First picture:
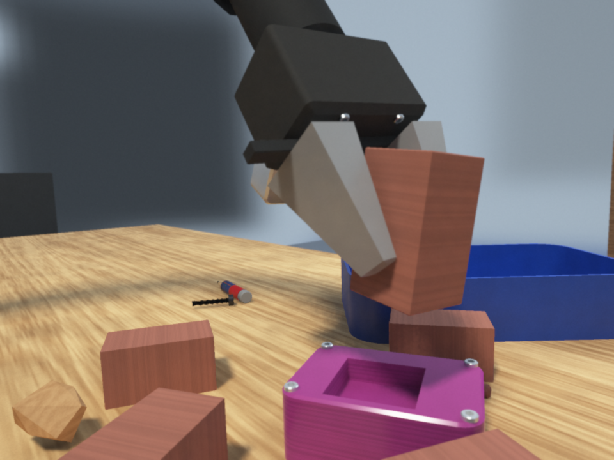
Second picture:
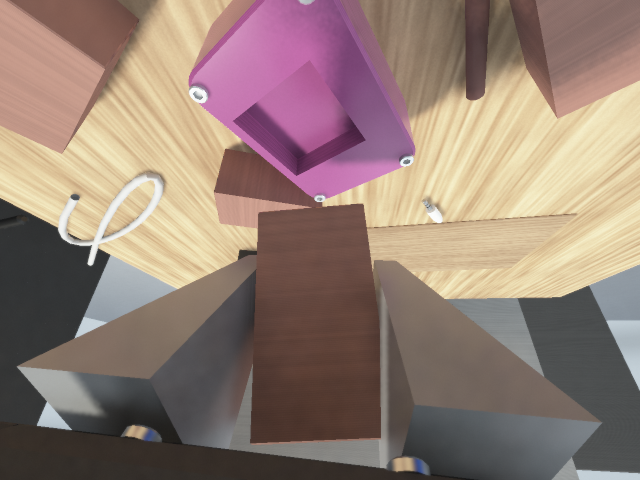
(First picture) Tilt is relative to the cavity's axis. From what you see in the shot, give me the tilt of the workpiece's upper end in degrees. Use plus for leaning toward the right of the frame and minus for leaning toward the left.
7.3°
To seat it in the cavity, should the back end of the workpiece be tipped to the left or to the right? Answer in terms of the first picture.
left
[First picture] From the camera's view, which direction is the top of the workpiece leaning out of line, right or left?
Right
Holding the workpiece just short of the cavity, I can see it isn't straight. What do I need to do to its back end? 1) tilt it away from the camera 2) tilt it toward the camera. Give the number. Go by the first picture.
1
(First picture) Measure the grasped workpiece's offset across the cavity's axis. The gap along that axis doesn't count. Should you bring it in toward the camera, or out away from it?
Out away from it
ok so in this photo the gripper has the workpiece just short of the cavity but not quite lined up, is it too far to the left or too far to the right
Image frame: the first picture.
too far to the right
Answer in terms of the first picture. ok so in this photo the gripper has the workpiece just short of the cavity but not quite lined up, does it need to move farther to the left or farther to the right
farther to the left
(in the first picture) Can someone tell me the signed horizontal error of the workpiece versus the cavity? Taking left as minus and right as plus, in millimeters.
+12 mm
